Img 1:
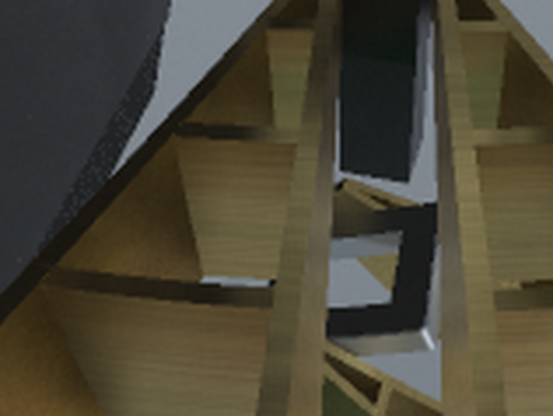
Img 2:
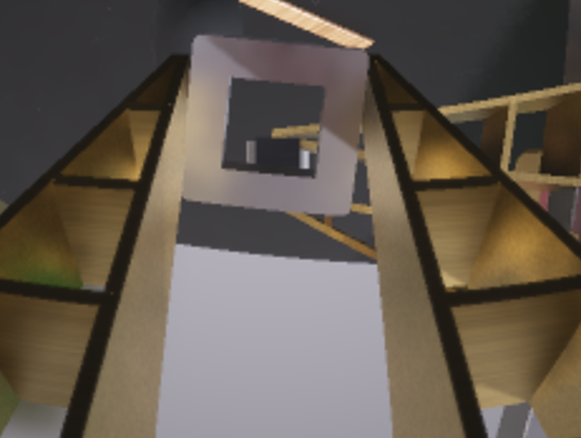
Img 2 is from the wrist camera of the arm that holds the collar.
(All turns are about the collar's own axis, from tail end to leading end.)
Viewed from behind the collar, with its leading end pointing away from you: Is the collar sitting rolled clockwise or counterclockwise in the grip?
Clockwise
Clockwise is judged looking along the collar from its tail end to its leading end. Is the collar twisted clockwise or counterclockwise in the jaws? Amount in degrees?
Clockwise, 5.6 deg
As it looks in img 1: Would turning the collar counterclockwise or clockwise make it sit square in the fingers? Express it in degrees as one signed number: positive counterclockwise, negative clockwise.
-5.6
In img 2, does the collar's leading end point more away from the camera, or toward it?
Away
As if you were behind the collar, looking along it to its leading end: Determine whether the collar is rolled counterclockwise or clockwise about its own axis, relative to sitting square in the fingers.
Clockwise
